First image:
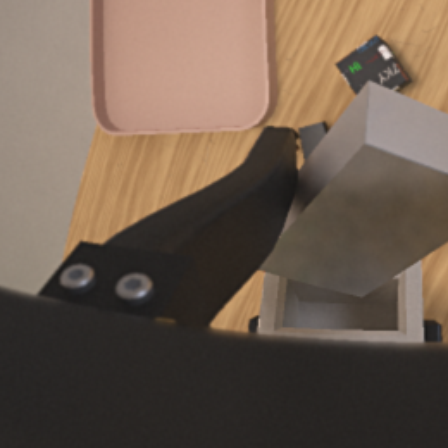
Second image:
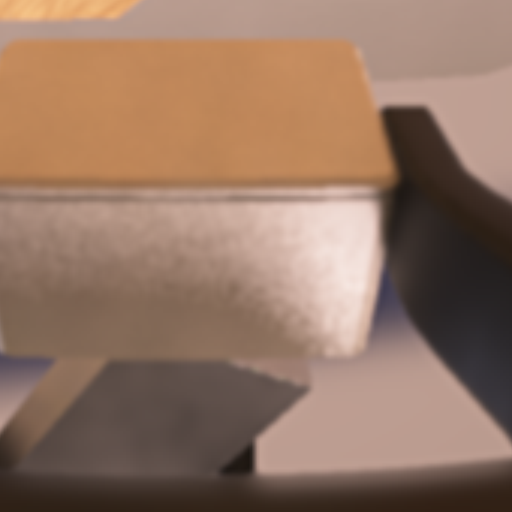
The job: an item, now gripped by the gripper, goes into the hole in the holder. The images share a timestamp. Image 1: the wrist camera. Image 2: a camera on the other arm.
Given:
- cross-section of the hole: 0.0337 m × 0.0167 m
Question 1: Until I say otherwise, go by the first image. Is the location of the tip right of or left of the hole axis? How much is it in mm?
4.9 mm left
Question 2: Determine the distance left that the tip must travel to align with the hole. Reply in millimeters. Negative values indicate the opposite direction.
-4.9
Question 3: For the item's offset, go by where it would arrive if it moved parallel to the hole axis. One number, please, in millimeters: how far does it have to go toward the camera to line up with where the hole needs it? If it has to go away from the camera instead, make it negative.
+7.4 mm
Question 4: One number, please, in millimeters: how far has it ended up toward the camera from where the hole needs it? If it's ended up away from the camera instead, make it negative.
-7.4 mm
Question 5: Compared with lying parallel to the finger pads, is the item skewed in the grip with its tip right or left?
Left
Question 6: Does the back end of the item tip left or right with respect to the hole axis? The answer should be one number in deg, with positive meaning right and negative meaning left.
28
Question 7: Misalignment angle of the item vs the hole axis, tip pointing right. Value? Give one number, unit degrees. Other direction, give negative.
-28
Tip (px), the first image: (311, 259)
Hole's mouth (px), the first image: (340, 300)
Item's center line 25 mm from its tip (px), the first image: (353, 222)
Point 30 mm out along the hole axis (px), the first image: (331, 258)
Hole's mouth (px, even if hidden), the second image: (180, 276)
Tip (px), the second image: (225, 324)
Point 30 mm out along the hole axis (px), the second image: (180, 404)
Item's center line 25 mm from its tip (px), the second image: (148, 406)
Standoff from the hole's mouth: 16.5 mm
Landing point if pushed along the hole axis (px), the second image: (229, 248)
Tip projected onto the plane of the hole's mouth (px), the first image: (318, 282)
